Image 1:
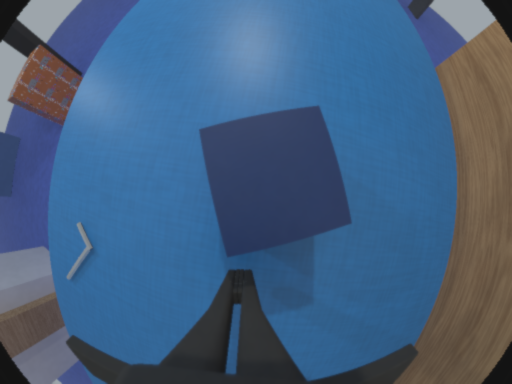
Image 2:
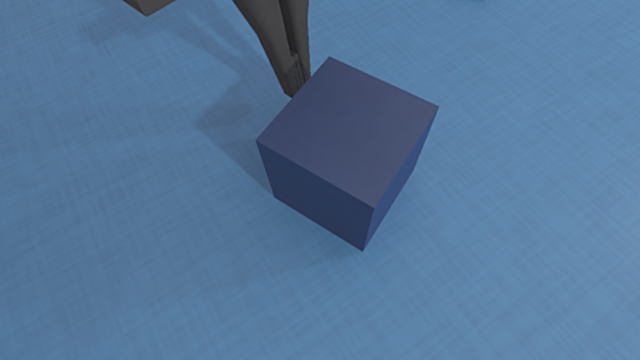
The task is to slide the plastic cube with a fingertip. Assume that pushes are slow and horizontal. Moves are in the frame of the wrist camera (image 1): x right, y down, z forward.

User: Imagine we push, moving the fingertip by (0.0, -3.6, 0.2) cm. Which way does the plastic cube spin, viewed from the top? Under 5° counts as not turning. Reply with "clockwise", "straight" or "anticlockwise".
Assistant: clockwise

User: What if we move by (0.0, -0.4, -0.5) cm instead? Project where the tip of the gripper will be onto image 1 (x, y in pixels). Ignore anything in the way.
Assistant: (239, 272)

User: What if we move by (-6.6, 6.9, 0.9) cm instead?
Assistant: (171, 328)

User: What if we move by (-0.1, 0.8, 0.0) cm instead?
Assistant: (238, 284)

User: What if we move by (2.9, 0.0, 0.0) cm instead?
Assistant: (284, 273)

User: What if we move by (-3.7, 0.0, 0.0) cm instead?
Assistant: (187, 270)
